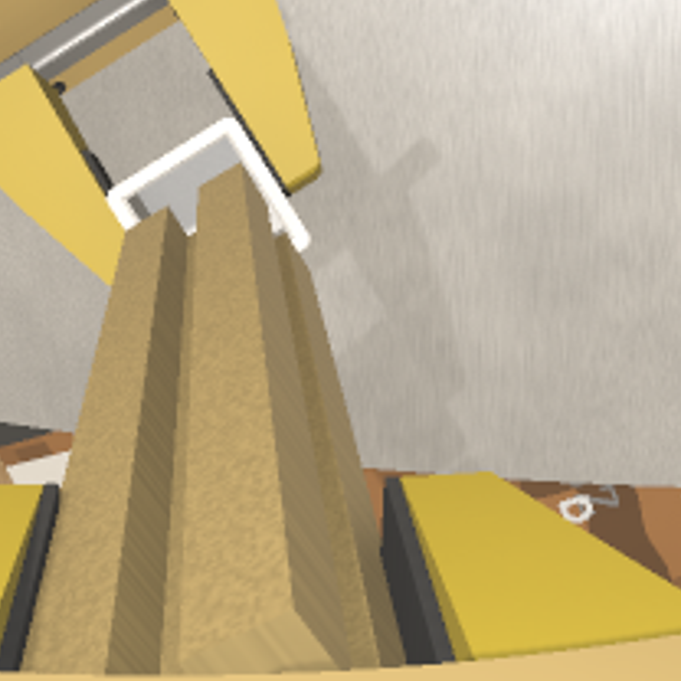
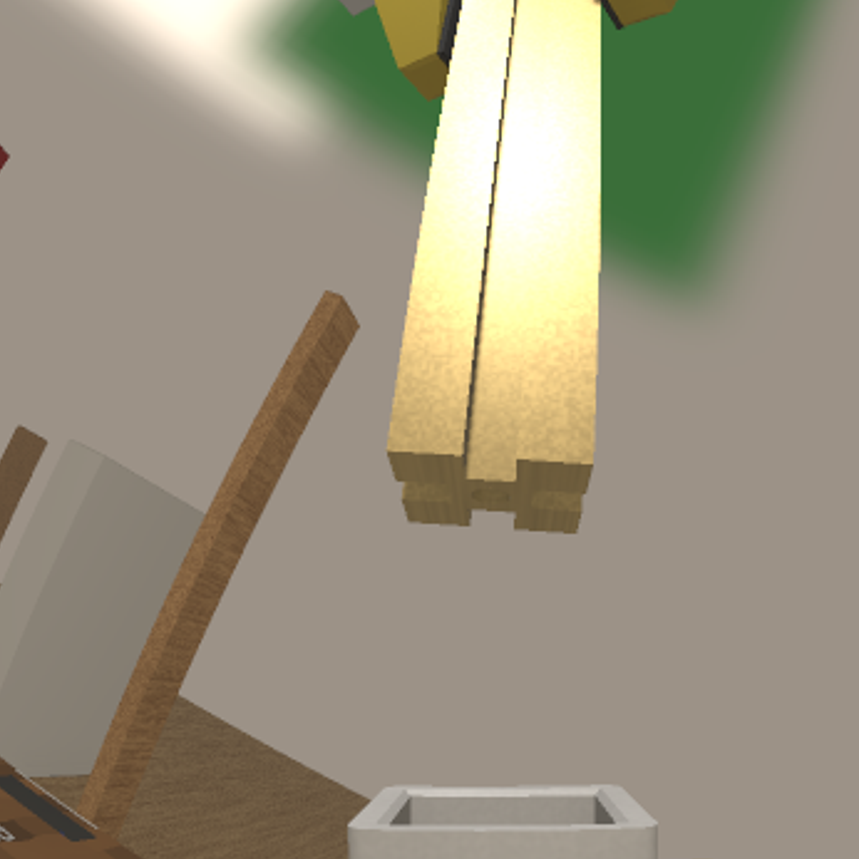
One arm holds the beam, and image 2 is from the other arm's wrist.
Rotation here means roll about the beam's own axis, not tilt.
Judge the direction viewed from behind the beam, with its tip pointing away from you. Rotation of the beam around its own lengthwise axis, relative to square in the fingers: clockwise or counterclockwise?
counterclockwise
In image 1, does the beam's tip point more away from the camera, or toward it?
away
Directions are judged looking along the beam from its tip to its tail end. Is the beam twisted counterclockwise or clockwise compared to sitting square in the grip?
clockwise
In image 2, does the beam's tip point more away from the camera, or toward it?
toward
